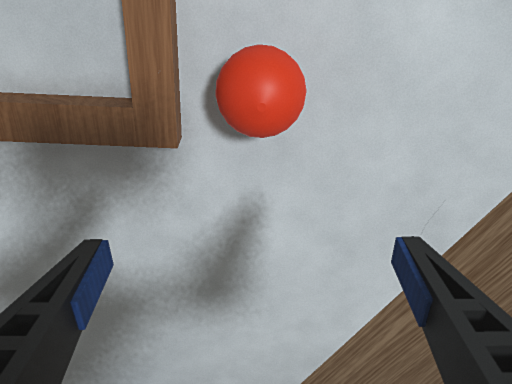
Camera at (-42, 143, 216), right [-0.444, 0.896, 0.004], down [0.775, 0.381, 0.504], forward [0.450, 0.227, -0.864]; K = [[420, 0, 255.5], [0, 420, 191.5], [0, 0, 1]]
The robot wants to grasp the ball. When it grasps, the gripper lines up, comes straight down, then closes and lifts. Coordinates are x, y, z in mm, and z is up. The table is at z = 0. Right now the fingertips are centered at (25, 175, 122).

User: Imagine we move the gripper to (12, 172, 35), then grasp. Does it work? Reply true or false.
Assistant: false
